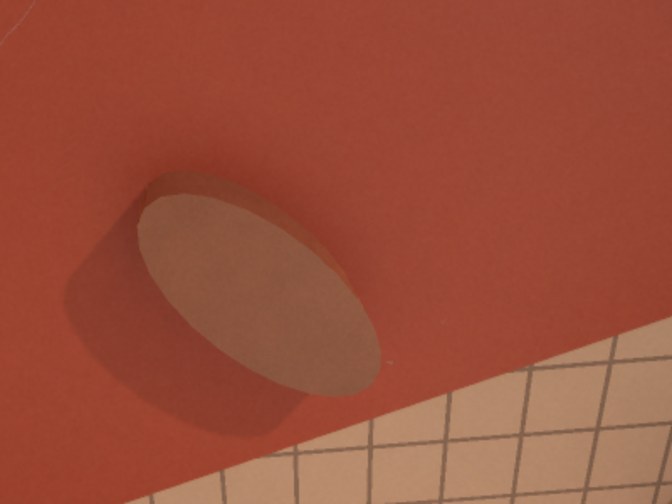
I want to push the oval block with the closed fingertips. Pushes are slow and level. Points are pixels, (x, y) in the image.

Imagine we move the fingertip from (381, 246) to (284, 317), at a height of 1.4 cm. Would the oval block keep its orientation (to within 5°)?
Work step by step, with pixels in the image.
In the image, it goes mostly left.
The center of mass is at (260, 285).
The push's line passes below the center of mass.
Pushing left, below the center of mass, turns it clockwise.
Answer: No
